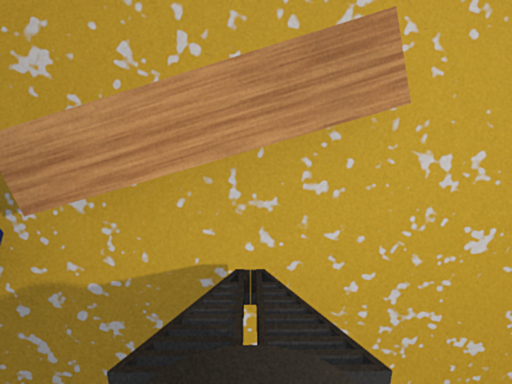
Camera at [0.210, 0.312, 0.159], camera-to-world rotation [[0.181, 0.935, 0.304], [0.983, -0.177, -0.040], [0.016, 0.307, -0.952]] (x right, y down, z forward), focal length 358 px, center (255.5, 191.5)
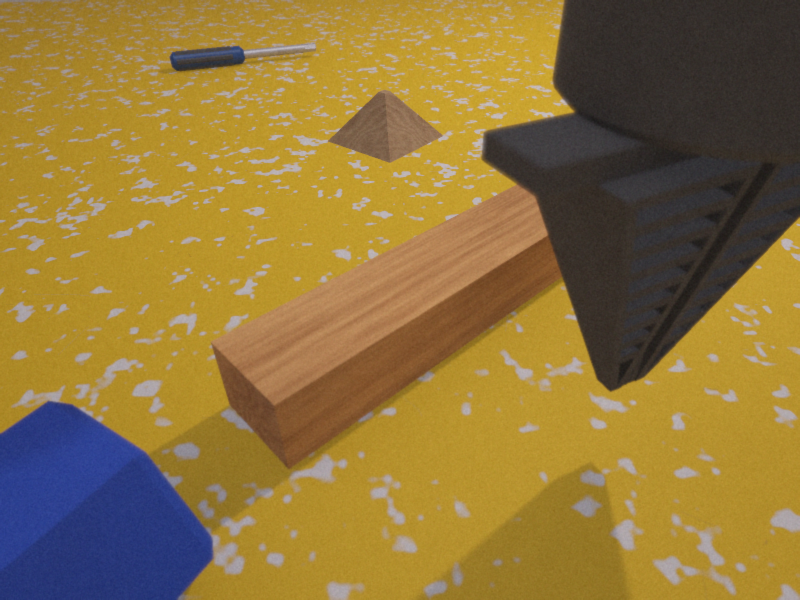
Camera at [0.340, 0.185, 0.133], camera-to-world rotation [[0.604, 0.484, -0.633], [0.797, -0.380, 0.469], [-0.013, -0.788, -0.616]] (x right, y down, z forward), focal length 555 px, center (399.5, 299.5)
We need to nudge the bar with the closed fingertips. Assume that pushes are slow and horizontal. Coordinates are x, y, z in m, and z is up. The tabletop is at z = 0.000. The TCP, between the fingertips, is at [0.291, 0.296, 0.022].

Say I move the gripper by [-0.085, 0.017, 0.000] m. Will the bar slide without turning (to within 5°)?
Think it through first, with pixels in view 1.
The push goes from [250, 274] to [252, 61].
In view 1, it goes mostly up.
The center of mass is at [200, 115]. Projected to the push's height, it's at [197, 118].
The push's line passes right of the center of mass.
Pushing up, right of the center of mass, turns it counterclockwise.
Answer: No.
